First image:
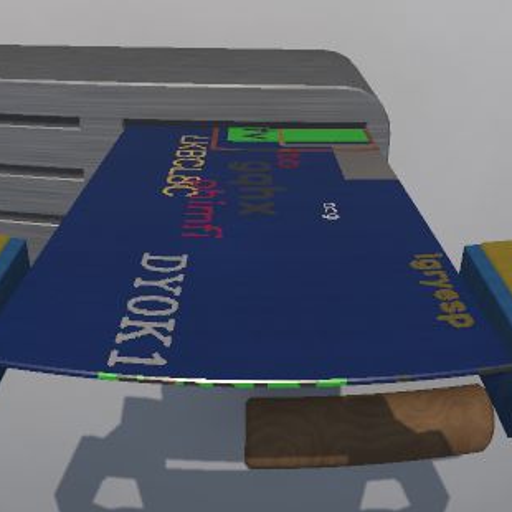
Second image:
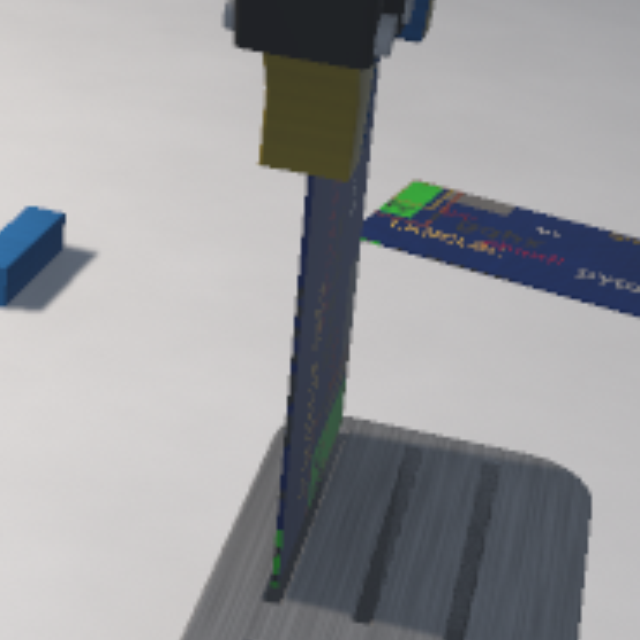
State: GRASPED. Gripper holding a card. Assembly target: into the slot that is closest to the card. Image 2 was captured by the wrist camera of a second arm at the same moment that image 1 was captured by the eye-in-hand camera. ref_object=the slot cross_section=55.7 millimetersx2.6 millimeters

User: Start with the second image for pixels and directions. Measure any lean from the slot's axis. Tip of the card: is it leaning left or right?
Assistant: Right.
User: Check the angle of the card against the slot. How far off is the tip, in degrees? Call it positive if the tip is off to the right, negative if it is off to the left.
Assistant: +3°
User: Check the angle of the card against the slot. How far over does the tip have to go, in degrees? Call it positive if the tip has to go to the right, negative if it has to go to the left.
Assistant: -3°
